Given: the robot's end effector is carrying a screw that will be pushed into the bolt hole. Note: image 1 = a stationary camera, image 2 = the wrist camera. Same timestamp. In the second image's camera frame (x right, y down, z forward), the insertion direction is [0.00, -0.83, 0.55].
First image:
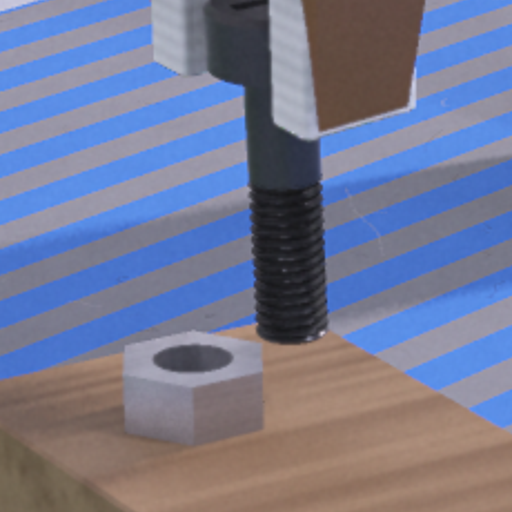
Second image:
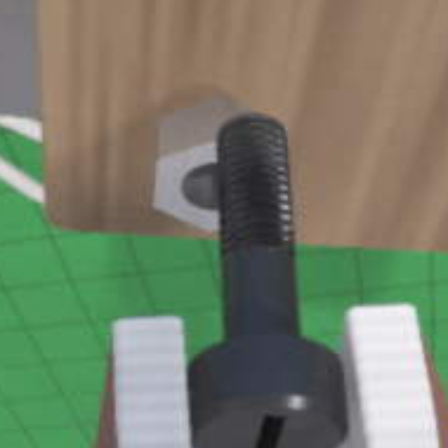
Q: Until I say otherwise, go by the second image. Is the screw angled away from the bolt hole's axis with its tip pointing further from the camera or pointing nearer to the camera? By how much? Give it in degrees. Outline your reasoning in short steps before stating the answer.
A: If it were straight, the screw would be seen about 46° from end-on
It's seen about 48° from end-on
Its back end leans 48 - 46 = 2° further from the camera, so its tip points nearer to the camera
Answer: nearer, 2 degrees
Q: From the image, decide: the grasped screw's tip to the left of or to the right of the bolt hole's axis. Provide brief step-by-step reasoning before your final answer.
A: Tip at (251, 135), bolt hole at (216, 187)
Gap along the axis ≈ 1.7 mm
Pushed straight in, it lands at (251, 124)
Its miss has a component of 35.9 px to the right
Scale that way ≈ 8.69 px/mm
Offset = 35.9 / 8.69 = 4.1 mm
Answer: right
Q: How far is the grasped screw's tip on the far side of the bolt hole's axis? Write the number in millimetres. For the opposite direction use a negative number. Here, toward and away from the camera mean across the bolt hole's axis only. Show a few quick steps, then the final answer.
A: The second image: tip at (251, 135), bolt hole at (216, 187)
The first image: tip at (292, 332), bolt hole at (193, 358)
Let g be the gap along the axis, d the offset away from the second image's camera, and s the offset to the right in the second image
s ≈ 4.1 mm
In the second image it looks -5.6 mm out along the axis: 0.75 g + 0.66 d - 0.01 s = -5.6
In the first image it looks 2.6 mm out along the axis: 0.93 g - 0.22 d - 0.29 s = 2.6
Solving: g = 1.6 mm, d = -10.3 mm
Answer: -10.3
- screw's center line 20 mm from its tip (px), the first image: (284, 157)
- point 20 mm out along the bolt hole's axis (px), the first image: (187, 181)
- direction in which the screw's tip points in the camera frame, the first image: [-0.02, 0.90, 0.43]
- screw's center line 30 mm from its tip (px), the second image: (263, 371)
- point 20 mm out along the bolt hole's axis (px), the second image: (218, 325)
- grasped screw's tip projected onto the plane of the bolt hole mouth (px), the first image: (292, 346)
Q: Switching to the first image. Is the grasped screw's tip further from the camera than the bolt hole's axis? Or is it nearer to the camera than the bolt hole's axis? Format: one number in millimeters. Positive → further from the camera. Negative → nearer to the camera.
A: 2.9
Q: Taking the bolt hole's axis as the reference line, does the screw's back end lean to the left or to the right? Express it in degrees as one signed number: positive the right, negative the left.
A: -1
